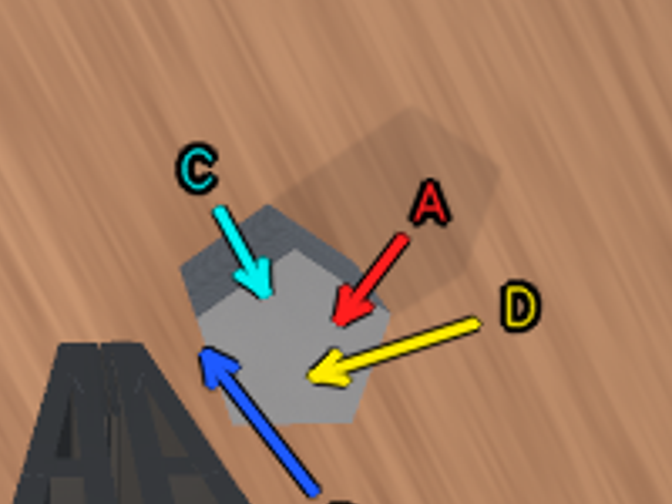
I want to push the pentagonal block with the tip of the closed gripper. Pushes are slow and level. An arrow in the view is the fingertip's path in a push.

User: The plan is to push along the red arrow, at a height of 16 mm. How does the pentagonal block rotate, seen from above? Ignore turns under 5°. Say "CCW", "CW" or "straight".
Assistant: CW
